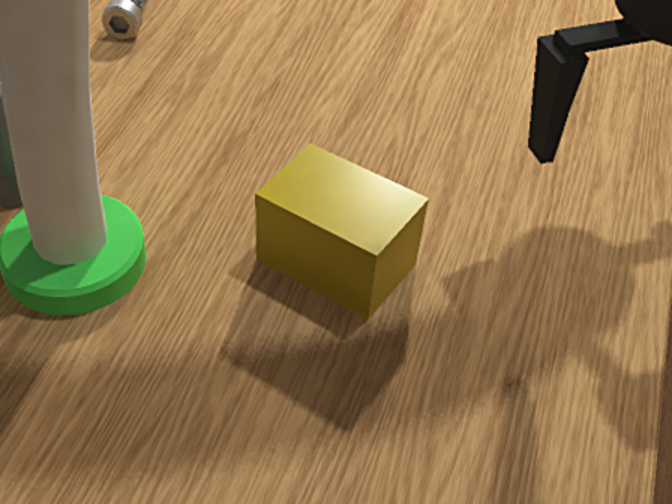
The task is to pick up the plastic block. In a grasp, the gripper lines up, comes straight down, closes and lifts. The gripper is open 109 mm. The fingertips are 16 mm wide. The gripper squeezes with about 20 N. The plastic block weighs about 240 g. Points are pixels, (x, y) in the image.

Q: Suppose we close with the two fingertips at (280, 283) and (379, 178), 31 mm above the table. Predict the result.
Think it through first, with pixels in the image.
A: Way in: clear.
The fingers overlap it by 26 mm from their tips.
Width at the pads: 55 mm
Once gripped, the pads press on it head-on.
Weight: about 240 g
Center of mass: (338, 230), 3 mm horizontally from the middle of where it's gripped
The pads can hold that.
Answer: It's held firmly, and lifts cleanly.
